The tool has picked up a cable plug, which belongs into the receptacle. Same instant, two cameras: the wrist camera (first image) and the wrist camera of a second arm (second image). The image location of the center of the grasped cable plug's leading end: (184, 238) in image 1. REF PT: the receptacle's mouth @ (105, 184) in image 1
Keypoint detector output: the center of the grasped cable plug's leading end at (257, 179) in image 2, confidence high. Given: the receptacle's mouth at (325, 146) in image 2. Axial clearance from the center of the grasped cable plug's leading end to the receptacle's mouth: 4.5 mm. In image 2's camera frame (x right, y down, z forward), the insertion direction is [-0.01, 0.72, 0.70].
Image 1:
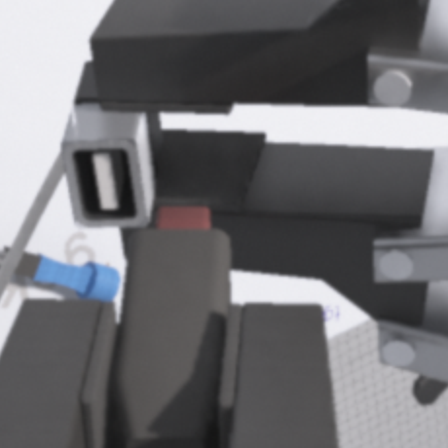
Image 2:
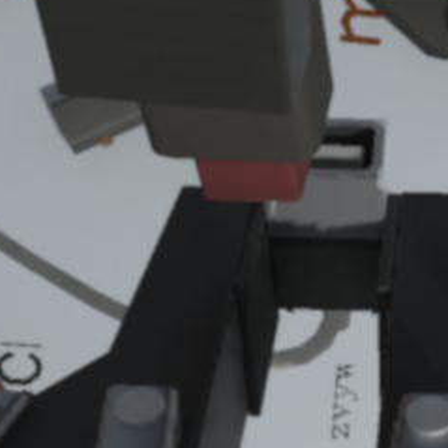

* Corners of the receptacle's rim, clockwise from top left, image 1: (70, 149), (127, 146), (138, 219), (83, 221)
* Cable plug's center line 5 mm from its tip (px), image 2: (250, 144)
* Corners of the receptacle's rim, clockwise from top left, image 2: (279, 123), (376, 126), (372, 170), (271, 168)
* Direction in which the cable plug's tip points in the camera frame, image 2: [0.05, 0.70, 0.71]
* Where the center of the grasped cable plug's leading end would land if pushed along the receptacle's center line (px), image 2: (261, 210)
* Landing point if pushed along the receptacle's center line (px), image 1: (187, 218)

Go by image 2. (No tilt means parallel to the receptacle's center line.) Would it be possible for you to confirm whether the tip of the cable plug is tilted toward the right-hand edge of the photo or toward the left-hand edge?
It is tilted toward the right-hand edge.

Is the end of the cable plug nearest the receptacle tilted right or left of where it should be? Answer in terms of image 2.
right

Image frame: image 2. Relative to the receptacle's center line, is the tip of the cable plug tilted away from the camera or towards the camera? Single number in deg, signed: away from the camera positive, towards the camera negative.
+1

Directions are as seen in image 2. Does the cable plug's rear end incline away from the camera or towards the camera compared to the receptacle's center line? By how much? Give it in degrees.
Towards, 1°

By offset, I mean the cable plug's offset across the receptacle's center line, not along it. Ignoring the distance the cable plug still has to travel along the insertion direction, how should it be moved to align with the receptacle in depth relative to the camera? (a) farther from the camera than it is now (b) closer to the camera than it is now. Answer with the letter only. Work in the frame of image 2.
a

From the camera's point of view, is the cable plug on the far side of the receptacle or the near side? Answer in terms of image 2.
The near side

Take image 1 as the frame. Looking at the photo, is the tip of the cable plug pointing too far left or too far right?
It's pointing too far left.

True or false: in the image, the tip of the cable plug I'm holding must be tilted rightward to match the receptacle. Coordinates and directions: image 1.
True
